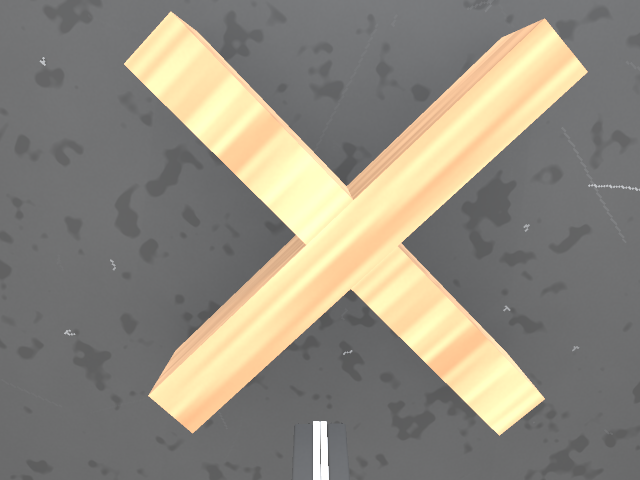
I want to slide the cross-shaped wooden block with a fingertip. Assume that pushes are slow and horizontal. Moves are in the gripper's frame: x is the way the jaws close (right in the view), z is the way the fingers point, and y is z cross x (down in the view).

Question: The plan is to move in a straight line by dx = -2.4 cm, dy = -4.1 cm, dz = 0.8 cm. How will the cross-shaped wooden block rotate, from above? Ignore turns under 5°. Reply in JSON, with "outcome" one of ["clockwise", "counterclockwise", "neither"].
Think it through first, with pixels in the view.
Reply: The push goes from (320, 435) to (218, 284).
In the view, it goes mostly up.
The center of mass is at (348, 233). Projected to the push's height, it's at (349, 237).
The push's line passes left of the center of mass.
Pushing up, left of the center of mass, turns it clockwise.
Answer: {"outcome": "clockwise"}

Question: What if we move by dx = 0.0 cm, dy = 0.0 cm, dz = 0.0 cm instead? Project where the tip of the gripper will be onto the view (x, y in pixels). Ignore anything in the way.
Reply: (320, 435)
